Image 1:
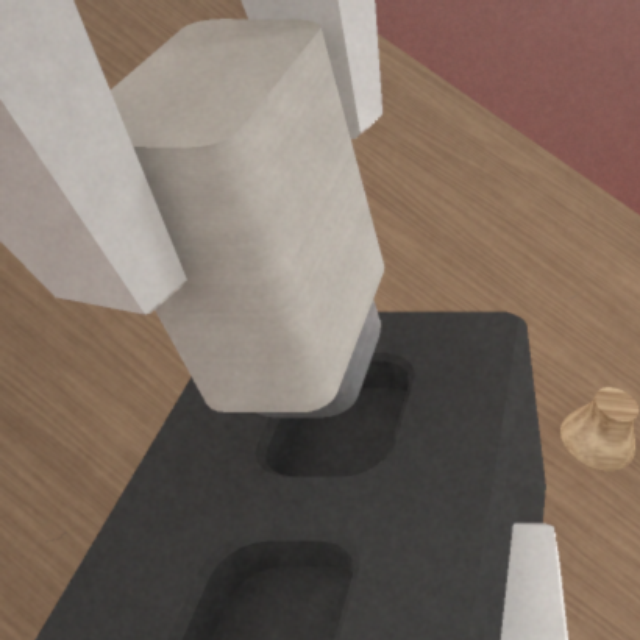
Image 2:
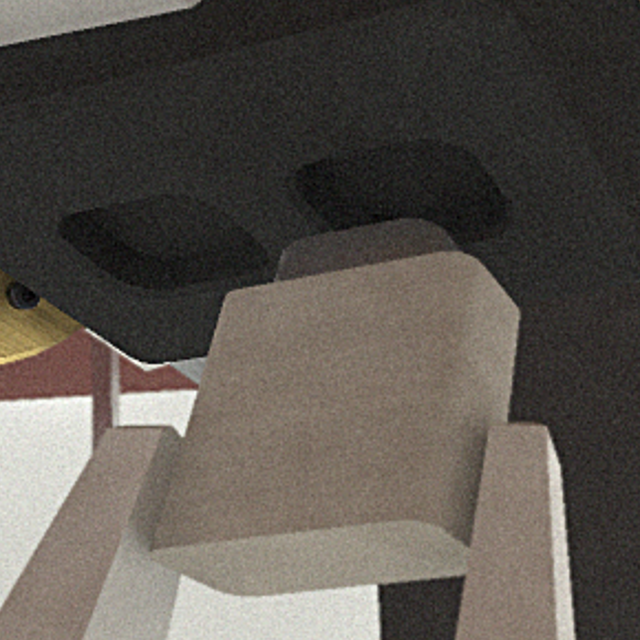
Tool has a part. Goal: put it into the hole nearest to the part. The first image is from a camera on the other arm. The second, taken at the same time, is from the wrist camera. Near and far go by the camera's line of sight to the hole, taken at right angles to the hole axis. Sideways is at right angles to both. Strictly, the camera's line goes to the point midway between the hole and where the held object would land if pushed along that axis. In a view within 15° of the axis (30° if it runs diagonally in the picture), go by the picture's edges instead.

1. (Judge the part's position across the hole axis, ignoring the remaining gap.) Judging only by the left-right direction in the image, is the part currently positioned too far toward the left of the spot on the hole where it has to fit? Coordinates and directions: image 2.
Yes
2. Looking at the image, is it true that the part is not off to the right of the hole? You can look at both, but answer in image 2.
Yes
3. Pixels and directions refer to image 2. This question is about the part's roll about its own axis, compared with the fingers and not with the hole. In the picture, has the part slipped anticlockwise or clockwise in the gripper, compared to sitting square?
anticlockwise
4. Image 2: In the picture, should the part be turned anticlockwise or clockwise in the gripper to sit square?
clockwise
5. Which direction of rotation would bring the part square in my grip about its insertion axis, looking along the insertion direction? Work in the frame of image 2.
Clockwise
